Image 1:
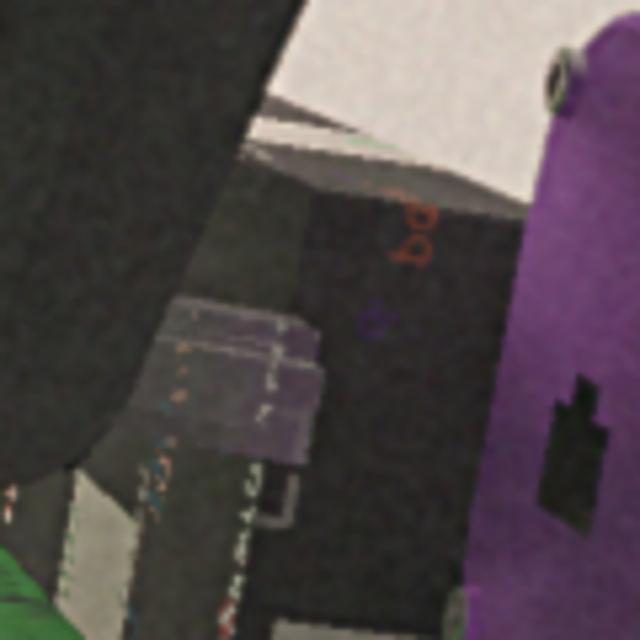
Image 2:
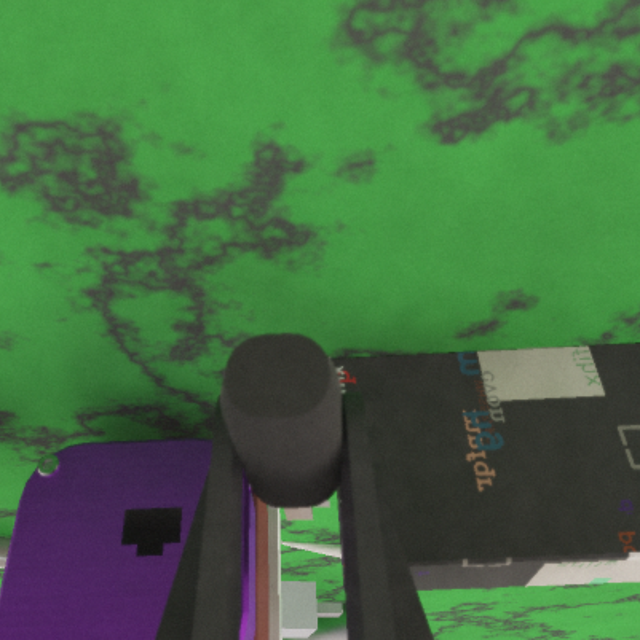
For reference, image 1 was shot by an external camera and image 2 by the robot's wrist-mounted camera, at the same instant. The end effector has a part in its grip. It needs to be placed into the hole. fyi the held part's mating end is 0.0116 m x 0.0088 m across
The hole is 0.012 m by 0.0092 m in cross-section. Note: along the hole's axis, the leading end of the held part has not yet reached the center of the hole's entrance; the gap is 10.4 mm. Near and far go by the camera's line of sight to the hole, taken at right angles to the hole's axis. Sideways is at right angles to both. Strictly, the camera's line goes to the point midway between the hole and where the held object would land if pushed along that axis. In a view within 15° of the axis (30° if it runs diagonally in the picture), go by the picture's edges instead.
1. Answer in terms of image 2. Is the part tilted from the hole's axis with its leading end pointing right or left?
right
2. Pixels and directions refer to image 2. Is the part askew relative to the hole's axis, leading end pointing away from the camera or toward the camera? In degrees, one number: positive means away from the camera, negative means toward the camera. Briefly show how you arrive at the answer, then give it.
Leading end at [299, 490]
50 mm back along its center line: [279, 387]
If it were straight, that would be at [290, 370]
The difference has a component of 12.0 px toward the camera
At about 6.63 px/mm, that's 12.0 / 6.63 = 1.8 mm
Its back end leans asin(1.8 / 50) = 2° that way, so its leading end points away from the camera
Answer: 2
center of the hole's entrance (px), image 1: [571, 467]
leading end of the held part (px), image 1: [294, 403]
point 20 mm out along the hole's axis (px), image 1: [266, 425]
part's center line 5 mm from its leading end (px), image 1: [226, 390]
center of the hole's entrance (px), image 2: [152, 525]
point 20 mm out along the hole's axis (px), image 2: [131, 493]
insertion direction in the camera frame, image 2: [0.04, 0.65, 0.76]
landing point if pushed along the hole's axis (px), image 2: [300, 507]
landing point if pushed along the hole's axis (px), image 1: [437, 423]
